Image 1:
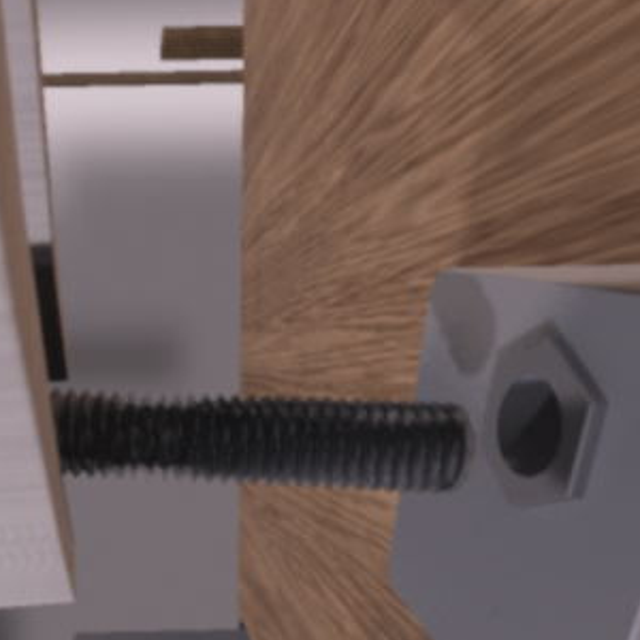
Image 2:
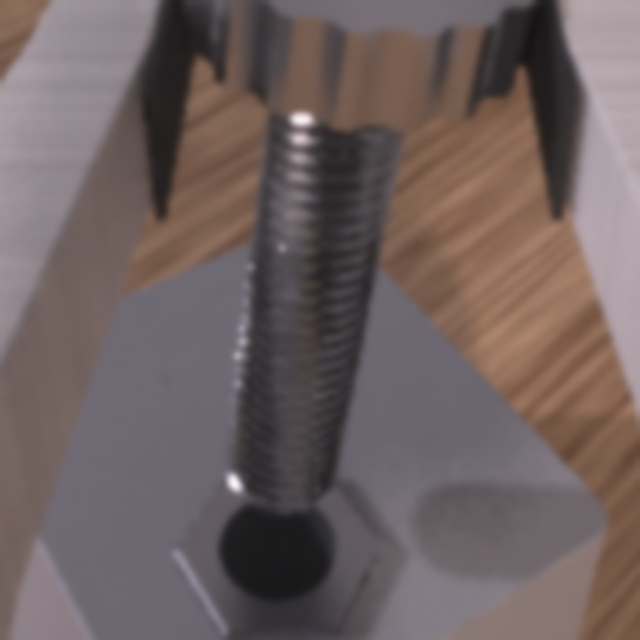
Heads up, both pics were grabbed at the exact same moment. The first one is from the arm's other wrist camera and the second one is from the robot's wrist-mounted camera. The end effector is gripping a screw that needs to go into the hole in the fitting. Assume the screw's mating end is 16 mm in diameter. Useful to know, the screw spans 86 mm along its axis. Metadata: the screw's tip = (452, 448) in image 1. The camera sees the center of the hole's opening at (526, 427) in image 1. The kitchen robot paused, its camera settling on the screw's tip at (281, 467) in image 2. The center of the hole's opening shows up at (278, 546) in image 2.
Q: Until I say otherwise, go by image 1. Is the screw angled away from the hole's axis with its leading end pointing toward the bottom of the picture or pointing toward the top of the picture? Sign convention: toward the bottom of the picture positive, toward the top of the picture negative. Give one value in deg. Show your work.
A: Leading end at (452, 448)
50 mm back along its center line: (158, 436)
If it were straight, that would be at (159, 454)
The difference has a component of 17.7 px toward the top of the picture
At about 5.83 px/mm, that's 17.7 / 5.83 = 3.0 mm
Its tail end leans asin(3.0 / 50) = 3° that way, so its leading end points toward the bottom of the picture
Answer: 3

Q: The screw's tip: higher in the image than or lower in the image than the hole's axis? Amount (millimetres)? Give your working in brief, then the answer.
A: Leading end at (452, 448), hole at (526, 427)
Gap along the axis ≈ 9.8 mm
Pushed straight in, it lands at (510, 447)
Its miss has a component of 19.9 px toward the bottom of the picture
Scale that way ≈ 6.01 px/mm
Offset = 19.9 / 6.01 = 3.3 mm
Answer: 3.3 mm lower

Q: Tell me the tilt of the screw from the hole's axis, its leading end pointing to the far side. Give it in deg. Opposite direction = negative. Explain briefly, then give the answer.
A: If it were straight, the screw would be seen about 62° from end-on
It's seen about 65° from end-on
Its tail end leans 65 - 62 = 3° to the far side, so its leading end points to the near side
Answer: -3

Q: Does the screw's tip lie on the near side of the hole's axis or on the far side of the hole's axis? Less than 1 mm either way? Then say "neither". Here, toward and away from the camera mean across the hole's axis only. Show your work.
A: Image 1: leading end at (452, 448), hole at (526, 427)
Image 2: leading end at (281, 467), hole at (278, 546)
Let g be the gap along the axis, d the offset away from image 1's camera, and s the offset downward in image 1
s ≈ 3.3 mm
In image 1 it looks 10.6 mm out along the axis: 0.84 g + 0.54 d - 0.01 s = 10.6
In image 2 it looks 0.0 mm across the axis (right is positive): 0.61 d - 0.79 s = 0.0
Solving: g = 9.9 mm, d = 4.3 mm
Answer: far side
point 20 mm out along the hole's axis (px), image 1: (404, 429)
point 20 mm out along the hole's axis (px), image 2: (281, 452)
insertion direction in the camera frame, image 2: [-0.06, 0.83, 0.55]
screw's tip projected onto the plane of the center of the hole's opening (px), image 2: (279, 511)

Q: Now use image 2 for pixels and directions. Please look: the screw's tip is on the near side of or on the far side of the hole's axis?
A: far side
